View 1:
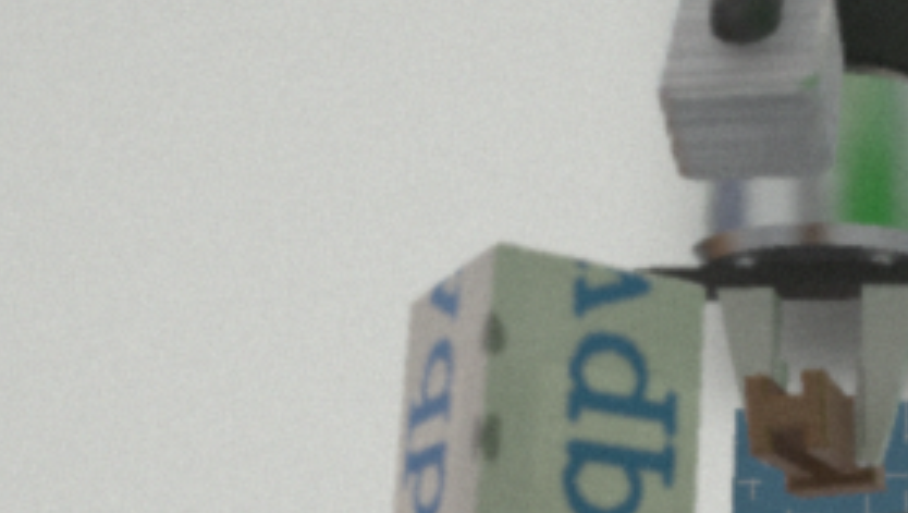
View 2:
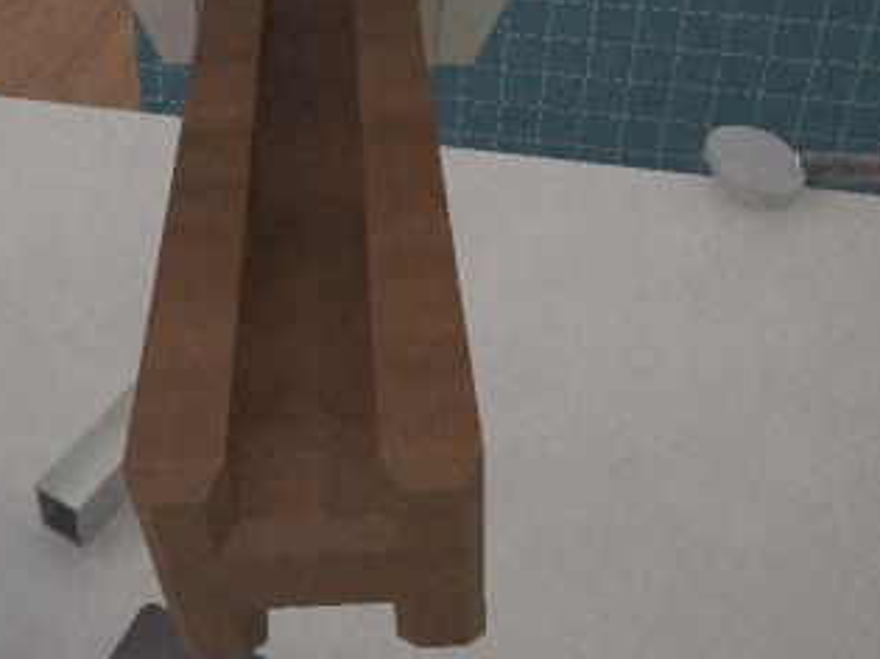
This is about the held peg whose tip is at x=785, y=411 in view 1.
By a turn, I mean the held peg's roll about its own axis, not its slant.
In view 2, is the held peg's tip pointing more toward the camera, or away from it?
Toward
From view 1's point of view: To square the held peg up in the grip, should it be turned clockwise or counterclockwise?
Clockwise
